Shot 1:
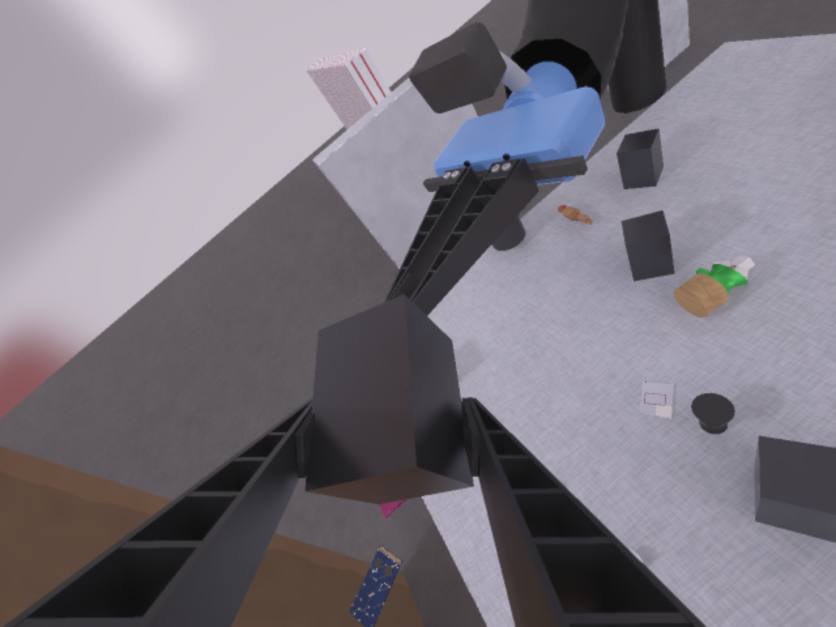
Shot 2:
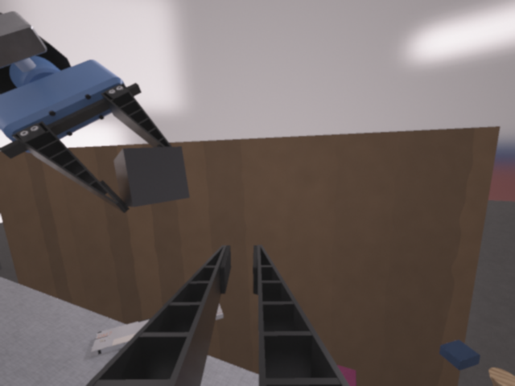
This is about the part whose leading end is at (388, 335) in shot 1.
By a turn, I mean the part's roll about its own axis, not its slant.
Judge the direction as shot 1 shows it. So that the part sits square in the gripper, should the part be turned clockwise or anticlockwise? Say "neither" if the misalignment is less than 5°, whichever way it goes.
clockwise

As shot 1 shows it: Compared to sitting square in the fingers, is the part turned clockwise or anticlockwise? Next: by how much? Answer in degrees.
anticlockwise, 30°
